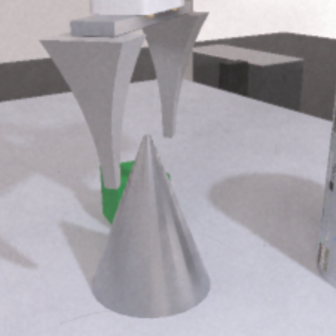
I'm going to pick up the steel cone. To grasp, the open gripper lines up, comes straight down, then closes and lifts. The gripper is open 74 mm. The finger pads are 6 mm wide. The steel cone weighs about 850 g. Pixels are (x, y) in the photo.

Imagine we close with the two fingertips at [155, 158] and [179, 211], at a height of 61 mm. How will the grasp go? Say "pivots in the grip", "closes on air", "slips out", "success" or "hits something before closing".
slips out
